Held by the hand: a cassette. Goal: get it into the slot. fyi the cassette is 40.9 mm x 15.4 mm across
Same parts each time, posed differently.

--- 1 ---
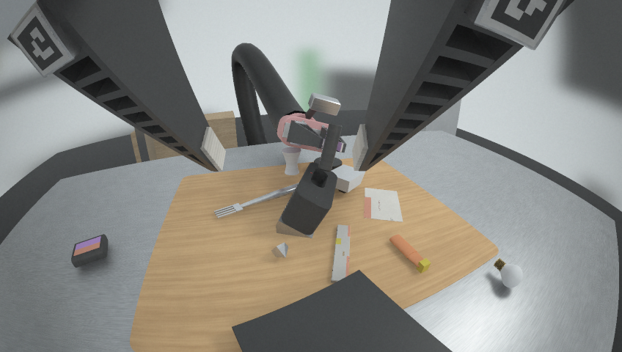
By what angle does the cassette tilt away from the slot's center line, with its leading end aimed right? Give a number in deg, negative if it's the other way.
16.2
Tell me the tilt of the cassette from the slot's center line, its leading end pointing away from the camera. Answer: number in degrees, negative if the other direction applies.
-13.0
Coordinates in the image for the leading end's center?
(324, 167)

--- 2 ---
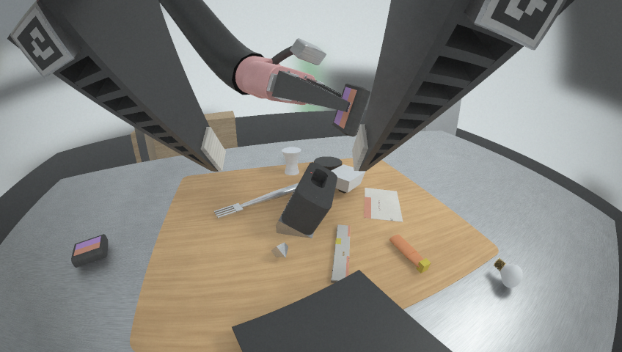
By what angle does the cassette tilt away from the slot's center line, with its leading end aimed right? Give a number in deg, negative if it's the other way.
10.8
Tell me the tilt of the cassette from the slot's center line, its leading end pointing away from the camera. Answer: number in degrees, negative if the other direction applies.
-3.9
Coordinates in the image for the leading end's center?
(342, 130)

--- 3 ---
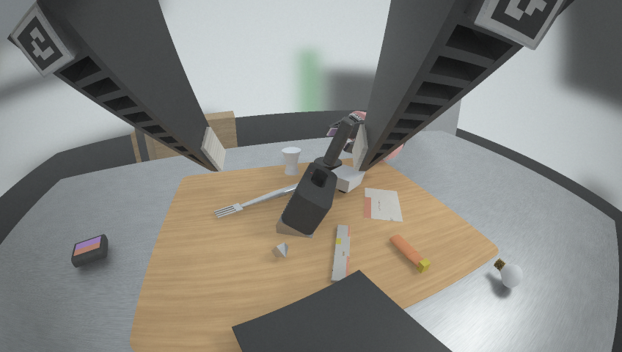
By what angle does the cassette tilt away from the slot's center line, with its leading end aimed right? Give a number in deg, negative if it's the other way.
4.2
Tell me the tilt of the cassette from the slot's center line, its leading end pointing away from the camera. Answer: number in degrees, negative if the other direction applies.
-3.5
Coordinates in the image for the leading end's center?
(329, 160)

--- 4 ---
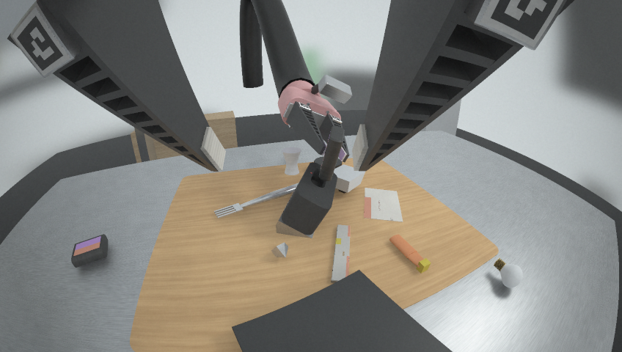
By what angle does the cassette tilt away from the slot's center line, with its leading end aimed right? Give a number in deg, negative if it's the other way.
12.4
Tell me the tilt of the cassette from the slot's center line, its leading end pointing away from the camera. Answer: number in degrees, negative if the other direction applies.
9.5
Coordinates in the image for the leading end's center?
(326, 171)

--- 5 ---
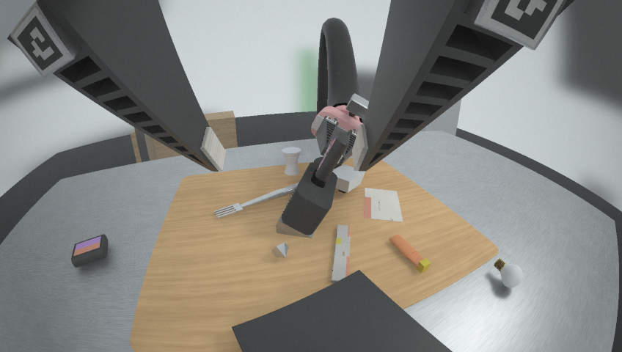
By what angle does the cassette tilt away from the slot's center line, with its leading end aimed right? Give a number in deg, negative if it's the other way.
0.0
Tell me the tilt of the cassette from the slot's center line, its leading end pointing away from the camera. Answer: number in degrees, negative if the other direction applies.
0.0
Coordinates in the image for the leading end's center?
(322, 173)

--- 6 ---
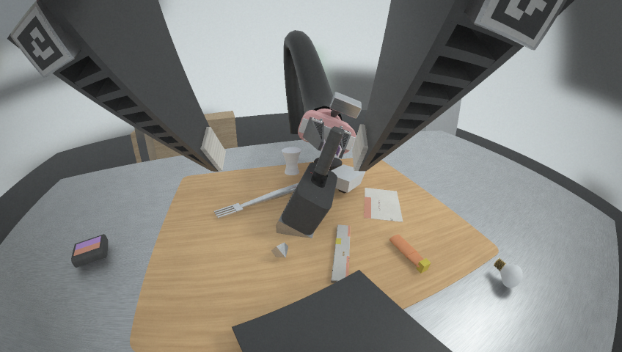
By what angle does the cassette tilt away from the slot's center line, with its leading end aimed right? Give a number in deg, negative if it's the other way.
8.0
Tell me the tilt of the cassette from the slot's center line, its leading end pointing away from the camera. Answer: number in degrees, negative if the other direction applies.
-6.8
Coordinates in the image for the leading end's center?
(321, 170)

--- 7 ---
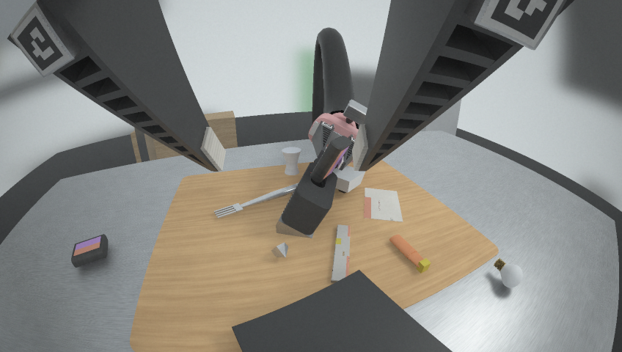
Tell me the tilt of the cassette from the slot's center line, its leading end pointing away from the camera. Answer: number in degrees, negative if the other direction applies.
7.0
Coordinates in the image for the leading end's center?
(320, 175)

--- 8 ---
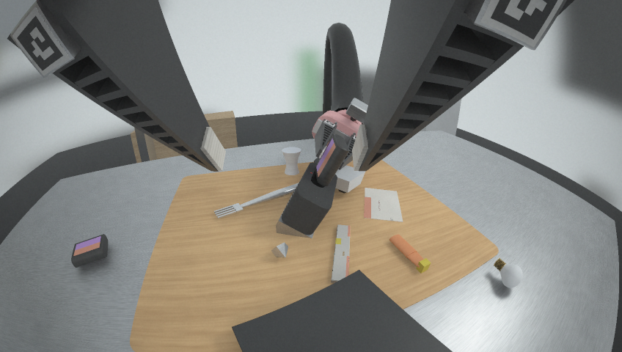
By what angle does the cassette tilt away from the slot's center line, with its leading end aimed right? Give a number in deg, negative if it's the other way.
0.5
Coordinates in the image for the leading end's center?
(320, 177)
